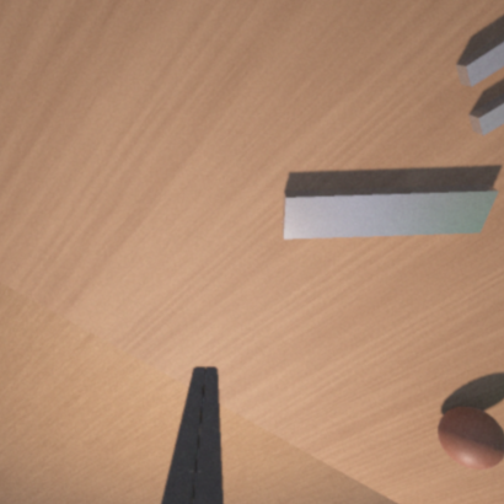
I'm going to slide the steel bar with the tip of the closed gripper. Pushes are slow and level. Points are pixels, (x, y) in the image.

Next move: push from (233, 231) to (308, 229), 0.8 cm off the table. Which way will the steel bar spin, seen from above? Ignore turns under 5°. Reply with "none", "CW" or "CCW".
none
